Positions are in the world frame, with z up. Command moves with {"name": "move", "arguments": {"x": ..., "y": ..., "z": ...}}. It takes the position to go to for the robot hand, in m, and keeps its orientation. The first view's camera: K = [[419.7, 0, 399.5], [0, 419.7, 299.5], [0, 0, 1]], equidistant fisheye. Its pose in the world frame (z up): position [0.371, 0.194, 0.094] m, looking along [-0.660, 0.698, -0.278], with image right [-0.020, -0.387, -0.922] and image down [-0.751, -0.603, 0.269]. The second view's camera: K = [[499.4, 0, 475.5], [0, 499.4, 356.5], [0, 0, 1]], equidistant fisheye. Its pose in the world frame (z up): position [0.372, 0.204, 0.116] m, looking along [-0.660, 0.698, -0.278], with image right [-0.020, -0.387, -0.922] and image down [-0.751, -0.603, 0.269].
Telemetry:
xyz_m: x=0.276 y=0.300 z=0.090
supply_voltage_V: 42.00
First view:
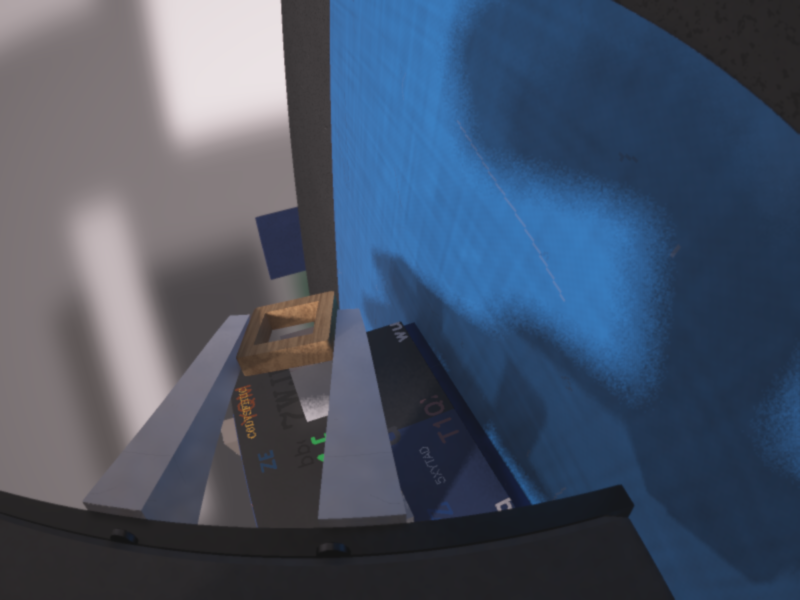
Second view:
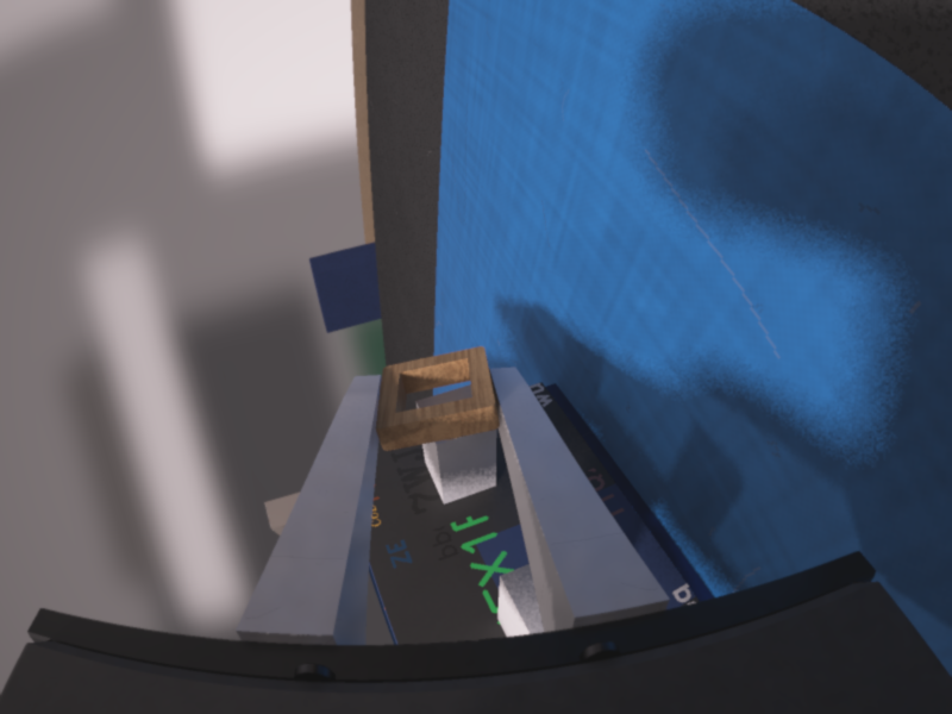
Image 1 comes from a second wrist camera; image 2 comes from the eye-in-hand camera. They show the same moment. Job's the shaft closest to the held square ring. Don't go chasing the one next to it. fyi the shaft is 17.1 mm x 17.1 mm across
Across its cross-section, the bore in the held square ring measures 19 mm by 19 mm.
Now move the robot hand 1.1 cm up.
{"name": "move", "arguments": {"x": 0.276, "y": 0.300, "z": 0.101}}

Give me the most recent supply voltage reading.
42.00 V
